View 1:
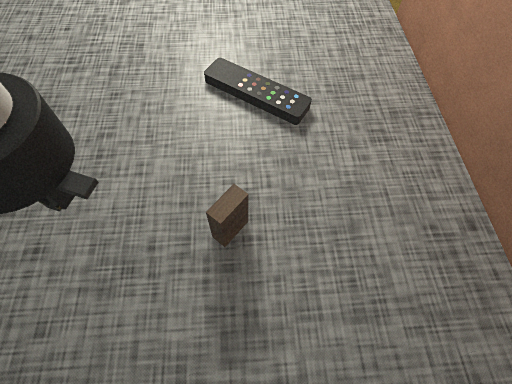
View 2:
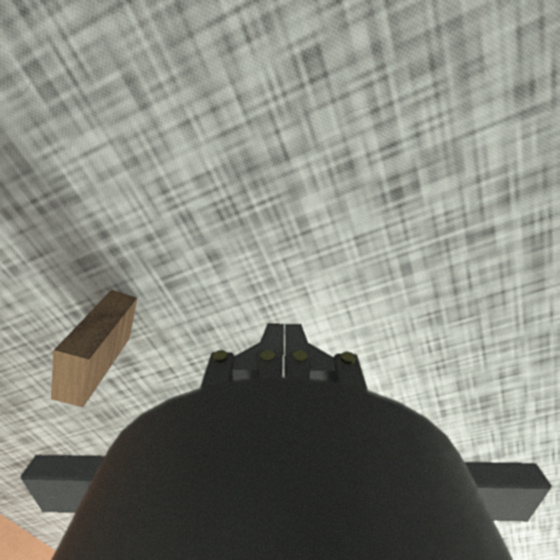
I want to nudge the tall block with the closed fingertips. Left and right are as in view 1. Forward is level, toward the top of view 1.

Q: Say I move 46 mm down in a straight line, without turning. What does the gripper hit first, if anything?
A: Nothing
